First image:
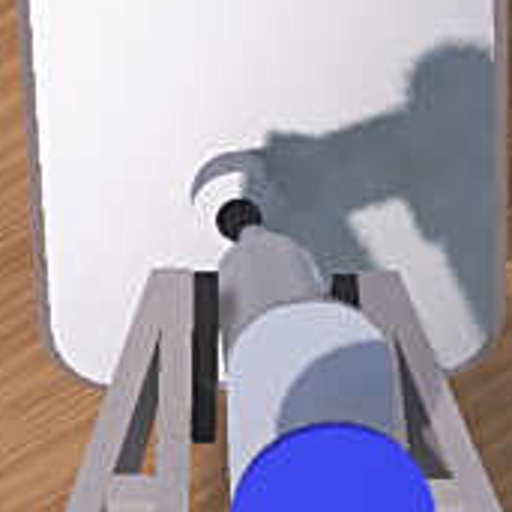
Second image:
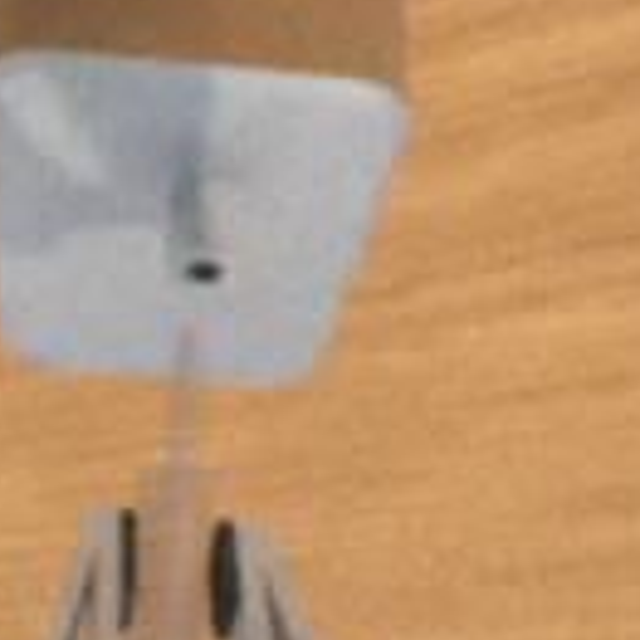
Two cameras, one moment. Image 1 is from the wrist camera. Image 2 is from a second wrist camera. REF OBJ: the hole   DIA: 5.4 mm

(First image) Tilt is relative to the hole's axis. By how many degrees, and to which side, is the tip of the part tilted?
2° to the left
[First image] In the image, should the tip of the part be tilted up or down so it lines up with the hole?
up
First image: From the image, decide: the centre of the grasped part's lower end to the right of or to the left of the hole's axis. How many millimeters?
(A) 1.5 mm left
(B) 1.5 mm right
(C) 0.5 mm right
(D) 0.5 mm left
B
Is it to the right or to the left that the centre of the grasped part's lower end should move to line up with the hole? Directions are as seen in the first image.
Left
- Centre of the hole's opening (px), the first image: [238, 220]
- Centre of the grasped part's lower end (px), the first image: [254, 241]
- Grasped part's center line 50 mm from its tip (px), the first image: [288, 364]
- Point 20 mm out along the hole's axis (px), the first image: [242, 265]
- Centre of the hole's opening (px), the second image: [204, 272]
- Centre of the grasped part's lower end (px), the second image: [191, 333]
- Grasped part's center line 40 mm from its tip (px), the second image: [166, 612]
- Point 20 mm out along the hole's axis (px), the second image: [199, 396]
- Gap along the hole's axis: 10.3 mm
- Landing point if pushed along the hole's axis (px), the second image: [194, 271]
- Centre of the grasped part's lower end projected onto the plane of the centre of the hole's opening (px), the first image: [252, 219]
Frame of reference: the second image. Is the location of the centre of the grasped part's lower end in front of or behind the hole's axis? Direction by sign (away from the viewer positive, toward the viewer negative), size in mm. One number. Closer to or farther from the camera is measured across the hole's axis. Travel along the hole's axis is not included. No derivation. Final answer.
-0.1
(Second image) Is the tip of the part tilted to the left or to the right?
The tip is tilted to the right.
